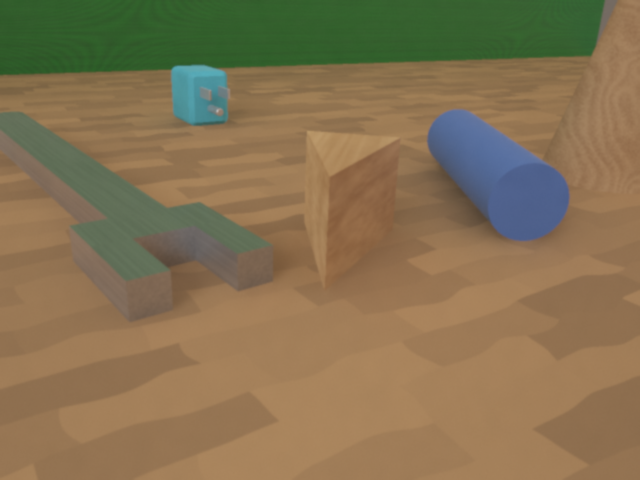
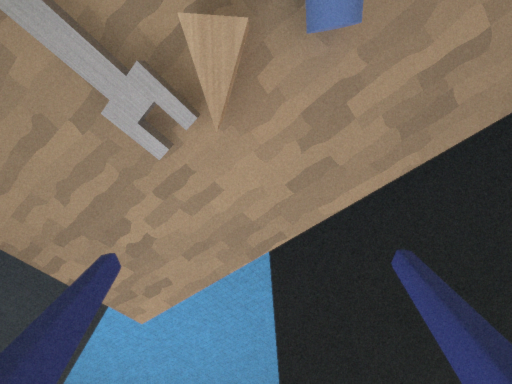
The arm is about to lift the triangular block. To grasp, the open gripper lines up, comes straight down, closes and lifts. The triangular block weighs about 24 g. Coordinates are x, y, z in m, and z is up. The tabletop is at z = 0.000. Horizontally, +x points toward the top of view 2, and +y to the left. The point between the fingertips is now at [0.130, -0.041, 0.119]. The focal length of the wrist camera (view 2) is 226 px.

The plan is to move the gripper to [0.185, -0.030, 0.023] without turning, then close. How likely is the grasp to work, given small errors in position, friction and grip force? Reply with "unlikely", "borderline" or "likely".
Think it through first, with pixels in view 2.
Open fingertips: [153, 80] and [322, 78]
Their height above the table: 0.023 m
Way in: clear.
The fingers overlap it by 0.014 m from their tips.
Width at the pads: 0.019 m
Once gripped, the pads press on it about 15° from head-on.
Weight: about 24 g
Center of mass: [218, 60], 0.010 m horizontally from the middle of where it's gripped
The pads can hold that.
Answer: likely

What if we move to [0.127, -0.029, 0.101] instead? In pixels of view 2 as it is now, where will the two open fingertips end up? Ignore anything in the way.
[114, 235] and [344, 232]

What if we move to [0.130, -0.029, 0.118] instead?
[88, 258] and [360, 255]

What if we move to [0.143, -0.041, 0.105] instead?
[127, 211] and [384, 208]

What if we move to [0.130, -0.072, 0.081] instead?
[215, 204] and [414, 201]
